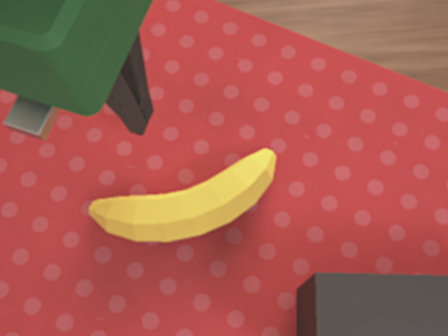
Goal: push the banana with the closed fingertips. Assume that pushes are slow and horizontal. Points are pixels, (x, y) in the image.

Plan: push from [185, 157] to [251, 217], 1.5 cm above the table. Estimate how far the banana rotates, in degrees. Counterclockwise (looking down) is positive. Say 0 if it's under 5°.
-40
